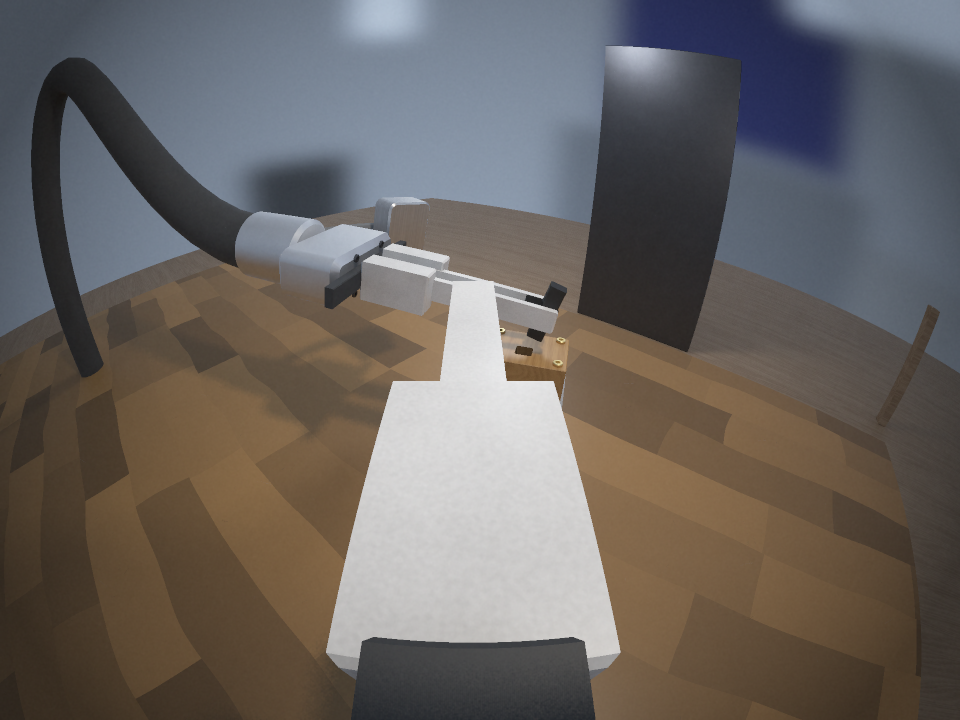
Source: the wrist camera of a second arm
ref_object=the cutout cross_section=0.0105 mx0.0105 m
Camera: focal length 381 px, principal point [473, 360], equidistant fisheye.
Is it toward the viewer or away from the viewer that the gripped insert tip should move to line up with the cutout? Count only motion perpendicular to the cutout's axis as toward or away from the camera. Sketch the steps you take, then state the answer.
Tip at [534, 335], cutout at [523, 350]
Gap along the axis ≈ 8.8 mm
Pushed straight in, it lands at [533, 348]
Its miss has a component of 4.0 px away from the viewer
Scale that way ≈ 0.78 px/mm
Offset = 4.0 / 0.78 = 5.1 mm
Final answer: toward
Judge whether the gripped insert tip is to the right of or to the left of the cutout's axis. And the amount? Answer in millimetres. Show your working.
Tip at [534, 335], cutout at [523, 350]
Gap along the axis ≈ 8.8 mm
Pushed straight in, it lands at [533, 348]
Its miss has a component of 8.6 px to the right
Scale that way ≈ 1.61 px/mm
Offset = 8.6 / 1.61 = 5.3 mm
Final answer: right, 5.3 mm
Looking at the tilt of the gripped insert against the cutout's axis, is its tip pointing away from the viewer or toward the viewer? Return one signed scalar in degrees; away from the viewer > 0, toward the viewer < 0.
0
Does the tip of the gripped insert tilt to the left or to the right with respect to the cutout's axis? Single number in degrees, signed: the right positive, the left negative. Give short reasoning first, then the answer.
Tip at [534, 335]
30 mm back along its center line: [555, 294]
If it were straight, that would be at [540, 289]
The difference has a component of 15.6 px to the right
At about 1.72 px/mm, that's 15.6 / 1.72 = 9.1 mm
Its top leans asin(9.1 / 30) = 18° that way, so its tip points to the left
Final answer: -18
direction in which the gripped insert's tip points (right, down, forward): [-0.33, 0.77, 0.55]
